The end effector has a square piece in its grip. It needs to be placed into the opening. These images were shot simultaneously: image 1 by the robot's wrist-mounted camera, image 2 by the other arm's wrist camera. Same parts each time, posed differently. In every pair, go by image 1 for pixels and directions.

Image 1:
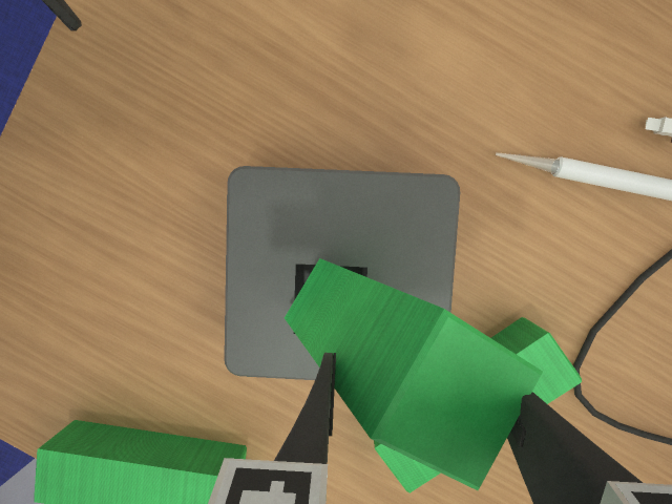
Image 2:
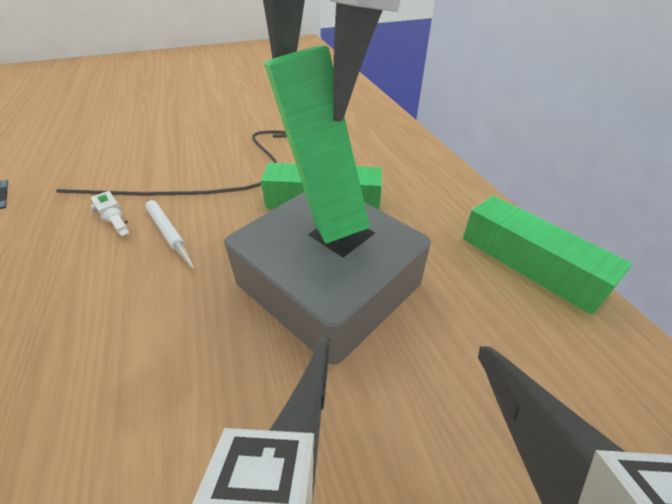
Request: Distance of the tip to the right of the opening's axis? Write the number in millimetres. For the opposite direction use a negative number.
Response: 0.0
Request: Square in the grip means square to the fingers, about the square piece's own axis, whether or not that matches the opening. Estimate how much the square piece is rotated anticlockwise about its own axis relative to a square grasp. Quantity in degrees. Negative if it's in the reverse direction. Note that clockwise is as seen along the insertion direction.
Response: -29
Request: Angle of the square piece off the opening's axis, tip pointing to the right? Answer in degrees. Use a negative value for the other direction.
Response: -18
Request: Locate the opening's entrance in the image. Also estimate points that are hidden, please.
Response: [330, 300]

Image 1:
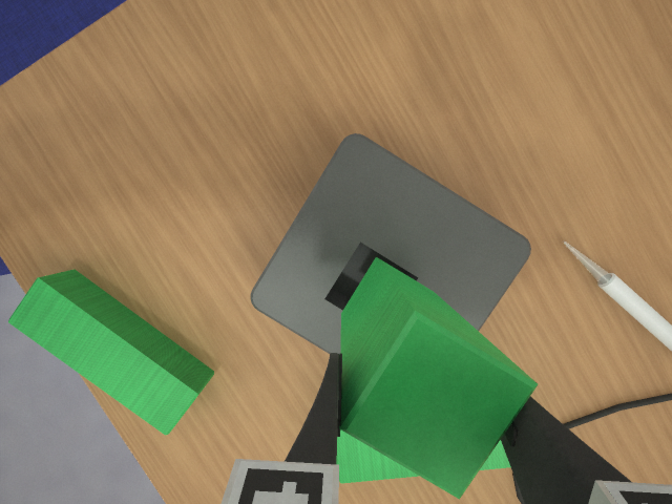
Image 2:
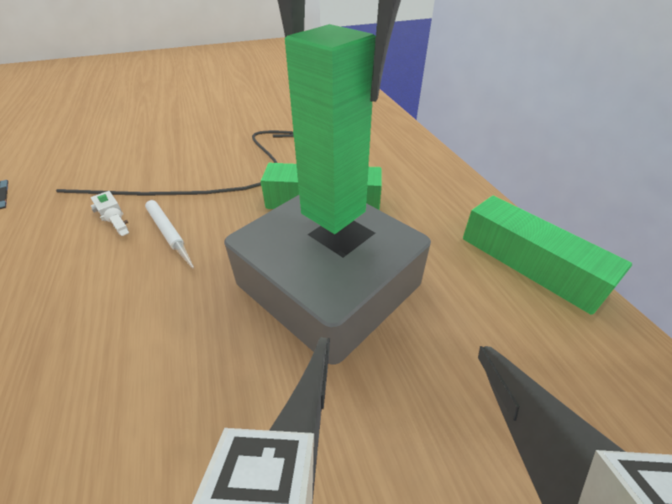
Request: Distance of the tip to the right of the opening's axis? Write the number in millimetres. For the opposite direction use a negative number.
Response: 6.8
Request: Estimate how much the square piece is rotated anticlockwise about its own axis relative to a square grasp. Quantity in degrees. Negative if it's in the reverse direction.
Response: -28
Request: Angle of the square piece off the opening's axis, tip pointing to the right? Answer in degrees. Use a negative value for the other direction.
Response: 0
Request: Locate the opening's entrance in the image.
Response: [371, 288]
